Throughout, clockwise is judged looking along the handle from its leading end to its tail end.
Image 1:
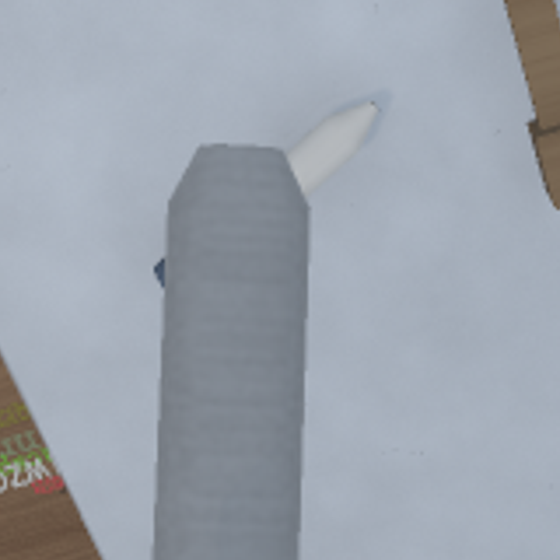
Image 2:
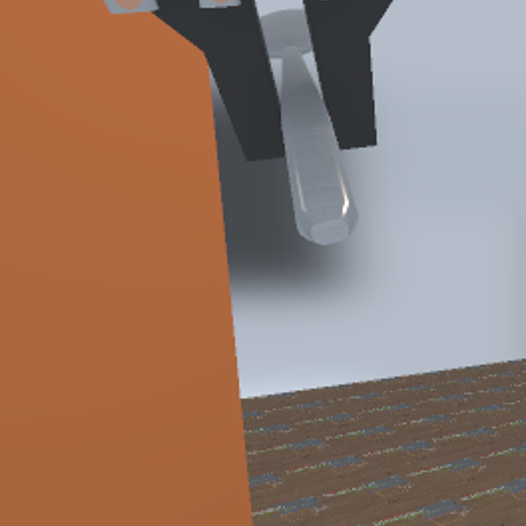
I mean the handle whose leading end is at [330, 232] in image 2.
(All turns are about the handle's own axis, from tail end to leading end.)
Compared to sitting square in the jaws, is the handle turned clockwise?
No
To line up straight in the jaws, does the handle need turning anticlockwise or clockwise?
Clockwise
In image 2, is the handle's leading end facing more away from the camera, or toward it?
Toward
